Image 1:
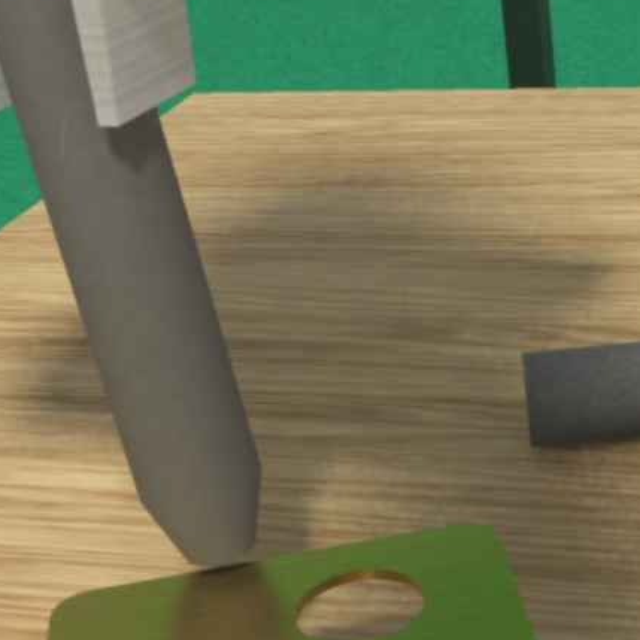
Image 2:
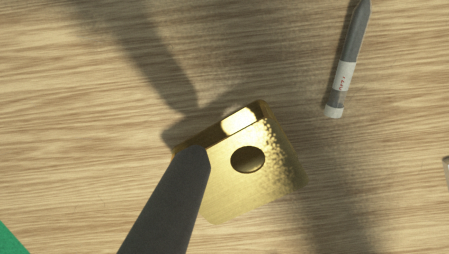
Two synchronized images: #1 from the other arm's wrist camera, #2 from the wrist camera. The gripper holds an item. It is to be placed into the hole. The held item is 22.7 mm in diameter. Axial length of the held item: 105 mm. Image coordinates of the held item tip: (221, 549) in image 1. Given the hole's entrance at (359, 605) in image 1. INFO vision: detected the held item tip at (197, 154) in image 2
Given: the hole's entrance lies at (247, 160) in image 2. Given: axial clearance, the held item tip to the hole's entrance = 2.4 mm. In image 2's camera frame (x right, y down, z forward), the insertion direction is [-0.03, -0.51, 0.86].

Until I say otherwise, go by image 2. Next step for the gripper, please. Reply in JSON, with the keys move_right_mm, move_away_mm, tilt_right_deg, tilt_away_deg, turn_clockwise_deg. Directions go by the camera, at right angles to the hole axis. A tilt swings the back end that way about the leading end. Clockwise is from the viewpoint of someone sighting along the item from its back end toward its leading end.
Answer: {"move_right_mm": 31.9, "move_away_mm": 8.3, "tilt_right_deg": 9, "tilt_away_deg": 4, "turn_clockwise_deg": 0}
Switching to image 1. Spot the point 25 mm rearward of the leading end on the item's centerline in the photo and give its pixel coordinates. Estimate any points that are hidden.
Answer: (183, 426)
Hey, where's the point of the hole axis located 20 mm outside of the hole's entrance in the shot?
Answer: (343, 507)
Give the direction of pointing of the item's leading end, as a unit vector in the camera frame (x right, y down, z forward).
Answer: [0.21, 0.92, 0.34]
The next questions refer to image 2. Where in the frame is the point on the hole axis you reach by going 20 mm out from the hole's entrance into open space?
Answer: (251, 181)
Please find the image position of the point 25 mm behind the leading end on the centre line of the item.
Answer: (185, 179)
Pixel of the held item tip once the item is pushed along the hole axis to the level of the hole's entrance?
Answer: (197, 151)
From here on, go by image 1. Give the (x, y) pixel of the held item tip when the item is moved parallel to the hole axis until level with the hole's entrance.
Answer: (223, 560)
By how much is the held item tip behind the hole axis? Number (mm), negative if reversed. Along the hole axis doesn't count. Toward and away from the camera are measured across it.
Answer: 24.1
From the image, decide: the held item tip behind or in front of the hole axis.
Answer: Behind
